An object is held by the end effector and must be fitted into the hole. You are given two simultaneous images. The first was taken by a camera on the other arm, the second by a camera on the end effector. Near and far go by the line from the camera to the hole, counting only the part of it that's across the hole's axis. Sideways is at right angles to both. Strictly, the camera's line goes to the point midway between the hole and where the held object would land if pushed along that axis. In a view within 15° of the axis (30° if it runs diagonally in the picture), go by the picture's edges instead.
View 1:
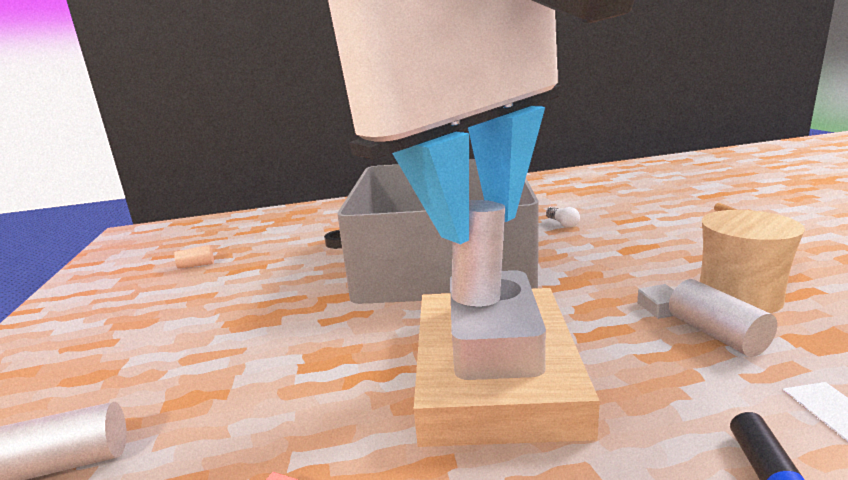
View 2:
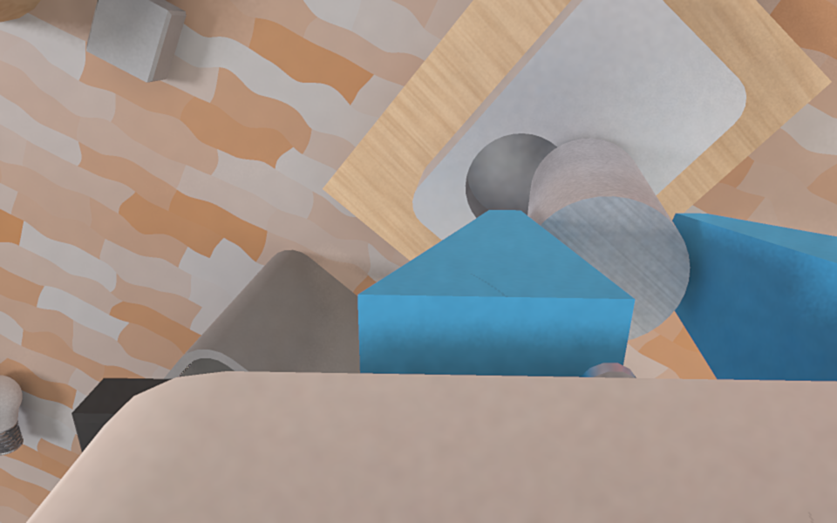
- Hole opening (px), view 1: (497, 289)
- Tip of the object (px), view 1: (475, 296)
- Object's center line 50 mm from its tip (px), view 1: (479, 207)
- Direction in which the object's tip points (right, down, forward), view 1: [-0.01, 0.96, 0.30]
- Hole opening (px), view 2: (518, 187)
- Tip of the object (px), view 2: (585, 192)
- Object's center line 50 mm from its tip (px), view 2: (602, 272)
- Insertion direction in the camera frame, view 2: [0.10, -0.38, 0.92]
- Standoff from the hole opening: 1.6 mm
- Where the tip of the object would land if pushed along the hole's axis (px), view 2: (584, 190)
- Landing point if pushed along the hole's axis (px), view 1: (475, 298)
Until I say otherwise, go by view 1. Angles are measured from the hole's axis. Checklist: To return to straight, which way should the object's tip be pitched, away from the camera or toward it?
The tip should be pitched 4° away from the camera.
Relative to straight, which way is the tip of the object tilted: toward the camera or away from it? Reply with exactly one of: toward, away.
toward
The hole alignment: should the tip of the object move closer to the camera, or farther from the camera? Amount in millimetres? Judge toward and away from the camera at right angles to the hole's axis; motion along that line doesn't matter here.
Farther, 10.8 mm
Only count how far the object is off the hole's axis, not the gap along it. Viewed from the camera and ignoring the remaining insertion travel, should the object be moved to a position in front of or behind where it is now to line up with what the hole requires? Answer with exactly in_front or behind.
behind
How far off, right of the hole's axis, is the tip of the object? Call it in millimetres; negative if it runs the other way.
-12.0
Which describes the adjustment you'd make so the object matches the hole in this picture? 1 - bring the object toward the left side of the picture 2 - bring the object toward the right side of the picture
2
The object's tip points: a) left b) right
a
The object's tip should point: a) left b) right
b
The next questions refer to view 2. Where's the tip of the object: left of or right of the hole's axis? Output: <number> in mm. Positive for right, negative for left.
14.1
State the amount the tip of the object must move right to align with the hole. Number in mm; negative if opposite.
-14.1
